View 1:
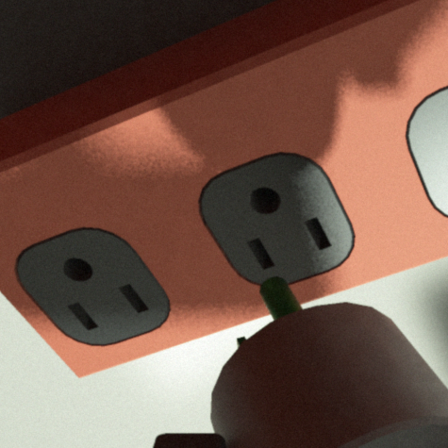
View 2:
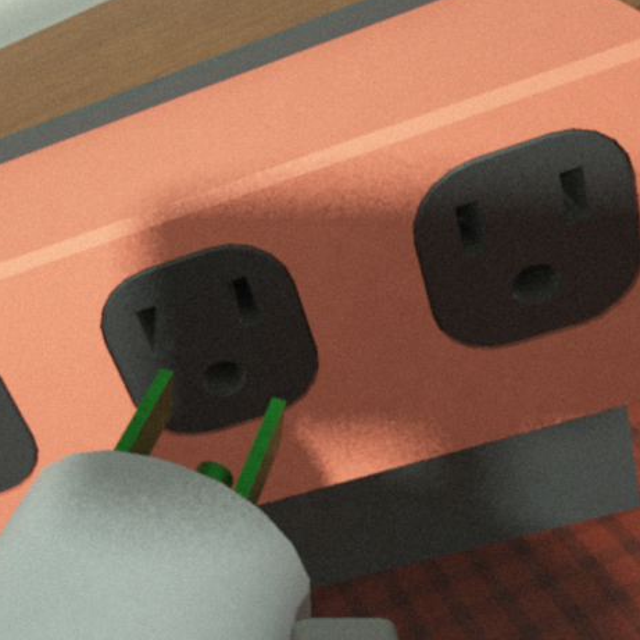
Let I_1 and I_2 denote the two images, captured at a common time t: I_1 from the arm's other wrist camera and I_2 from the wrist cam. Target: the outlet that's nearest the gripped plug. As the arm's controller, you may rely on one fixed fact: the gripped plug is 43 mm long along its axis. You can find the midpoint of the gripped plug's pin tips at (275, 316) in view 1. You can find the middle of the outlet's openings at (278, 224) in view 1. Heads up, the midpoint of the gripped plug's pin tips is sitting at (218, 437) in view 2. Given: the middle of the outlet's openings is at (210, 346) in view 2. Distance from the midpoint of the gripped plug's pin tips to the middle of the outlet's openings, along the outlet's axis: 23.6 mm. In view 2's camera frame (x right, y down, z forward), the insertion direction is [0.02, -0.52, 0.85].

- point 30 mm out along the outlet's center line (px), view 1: (263, 327)
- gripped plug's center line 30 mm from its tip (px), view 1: (342, 440)
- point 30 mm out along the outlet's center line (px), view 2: (232, 497)
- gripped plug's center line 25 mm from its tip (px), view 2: (138, 609)
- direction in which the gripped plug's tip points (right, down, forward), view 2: [0.40, -0.55, 0.74]
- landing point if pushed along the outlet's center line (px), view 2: (203, 326)
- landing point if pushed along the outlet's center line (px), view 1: (285, 238)
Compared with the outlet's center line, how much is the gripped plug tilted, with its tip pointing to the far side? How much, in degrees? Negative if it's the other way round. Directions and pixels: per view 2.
-1
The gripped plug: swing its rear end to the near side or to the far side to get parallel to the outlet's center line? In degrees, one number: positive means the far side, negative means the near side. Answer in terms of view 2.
-1
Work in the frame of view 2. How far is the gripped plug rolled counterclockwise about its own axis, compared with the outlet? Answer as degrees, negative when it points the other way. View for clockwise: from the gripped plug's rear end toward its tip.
-22
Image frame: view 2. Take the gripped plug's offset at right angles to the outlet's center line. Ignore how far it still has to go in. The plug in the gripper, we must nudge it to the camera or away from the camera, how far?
Away from the camera, 3.4 mm.
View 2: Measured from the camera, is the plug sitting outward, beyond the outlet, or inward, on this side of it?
Inward
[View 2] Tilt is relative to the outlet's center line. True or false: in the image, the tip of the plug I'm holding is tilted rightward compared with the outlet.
True
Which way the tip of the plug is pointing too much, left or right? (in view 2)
It points too much to the right.
